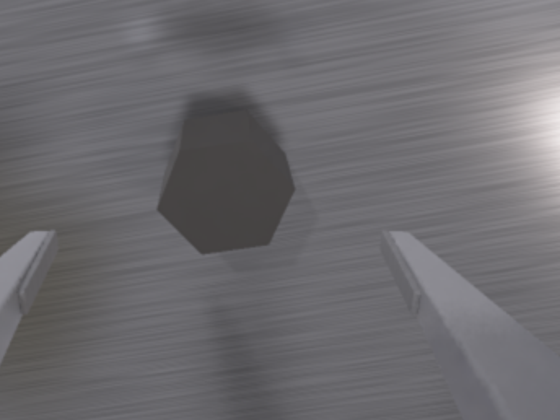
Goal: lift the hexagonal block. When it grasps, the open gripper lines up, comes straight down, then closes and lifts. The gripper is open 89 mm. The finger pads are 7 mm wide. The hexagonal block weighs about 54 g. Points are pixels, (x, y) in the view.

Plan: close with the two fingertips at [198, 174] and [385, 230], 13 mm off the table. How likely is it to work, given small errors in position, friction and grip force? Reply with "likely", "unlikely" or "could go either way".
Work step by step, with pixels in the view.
Way in: a finger hits the hexagonal block at [198, 188].
Answer: unlikely
